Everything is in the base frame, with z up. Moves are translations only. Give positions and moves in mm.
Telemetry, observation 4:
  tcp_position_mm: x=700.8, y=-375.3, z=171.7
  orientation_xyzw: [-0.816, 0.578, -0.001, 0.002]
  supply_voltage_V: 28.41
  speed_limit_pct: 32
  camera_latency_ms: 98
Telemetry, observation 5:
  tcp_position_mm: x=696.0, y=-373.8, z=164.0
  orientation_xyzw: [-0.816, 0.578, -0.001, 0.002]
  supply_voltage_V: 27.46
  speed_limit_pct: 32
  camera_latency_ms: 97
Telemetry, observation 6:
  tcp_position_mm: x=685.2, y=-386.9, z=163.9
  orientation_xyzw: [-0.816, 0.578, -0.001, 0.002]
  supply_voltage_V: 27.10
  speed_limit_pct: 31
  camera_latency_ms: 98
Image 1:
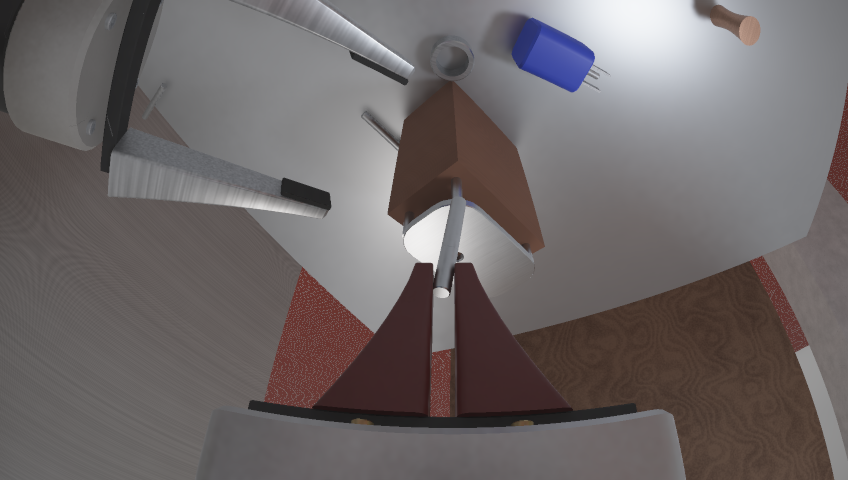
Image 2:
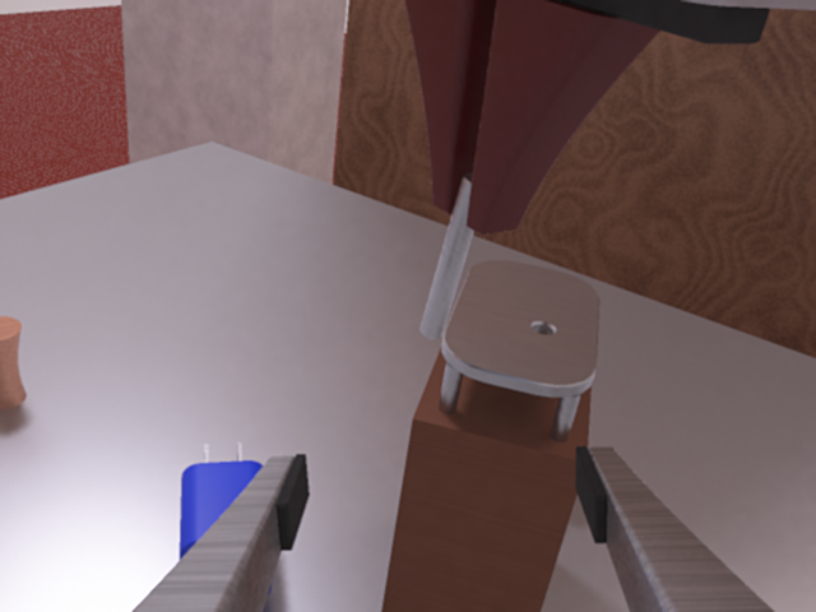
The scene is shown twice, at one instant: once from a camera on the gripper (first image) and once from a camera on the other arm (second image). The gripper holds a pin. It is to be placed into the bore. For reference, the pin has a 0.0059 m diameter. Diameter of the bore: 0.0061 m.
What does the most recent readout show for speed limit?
31%

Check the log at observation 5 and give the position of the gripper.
x=696.0, y=-373.8, z=164.0

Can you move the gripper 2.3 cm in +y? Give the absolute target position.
x=685.2, y=-363.9, z=163.9

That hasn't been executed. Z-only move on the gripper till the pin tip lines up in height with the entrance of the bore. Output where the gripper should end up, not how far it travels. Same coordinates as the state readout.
x=685.2, y=-386.9, z=155.2
